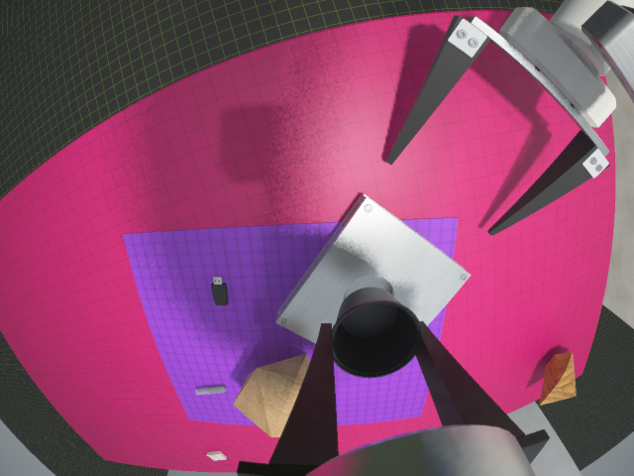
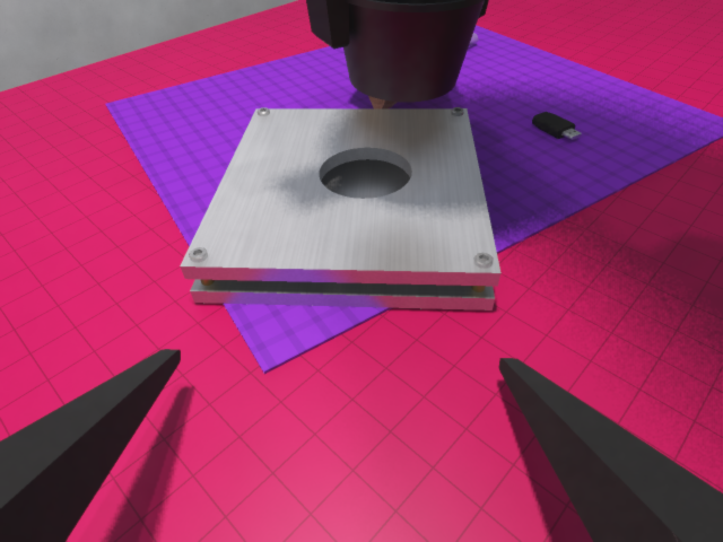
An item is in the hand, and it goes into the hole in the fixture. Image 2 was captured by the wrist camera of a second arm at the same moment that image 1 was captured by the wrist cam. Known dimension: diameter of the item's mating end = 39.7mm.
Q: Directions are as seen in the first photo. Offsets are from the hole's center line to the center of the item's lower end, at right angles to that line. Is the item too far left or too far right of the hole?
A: left

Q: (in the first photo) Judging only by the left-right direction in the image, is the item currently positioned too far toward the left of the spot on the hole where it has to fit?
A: Yes

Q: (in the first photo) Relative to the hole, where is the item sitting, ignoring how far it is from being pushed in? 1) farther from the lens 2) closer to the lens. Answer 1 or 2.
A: 2

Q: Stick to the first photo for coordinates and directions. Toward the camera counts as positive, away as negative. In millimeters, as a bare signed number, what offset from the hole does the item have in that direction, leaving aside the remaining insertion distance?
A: 17
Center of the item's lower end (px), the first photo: [368, 313]
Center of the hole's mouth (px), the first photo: [369, 298]
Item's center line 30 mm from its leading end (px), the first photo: [375, 340]
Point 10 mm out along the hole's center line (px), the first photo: [371, 304]
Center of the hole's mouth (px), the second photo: [365, 171]
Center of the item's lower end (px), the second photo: [402, 77]
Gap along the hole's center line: 45 mm
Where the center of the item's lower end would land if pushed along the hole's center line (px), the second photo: [399, 181]
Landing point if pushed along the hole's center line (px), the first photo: [359, 282]
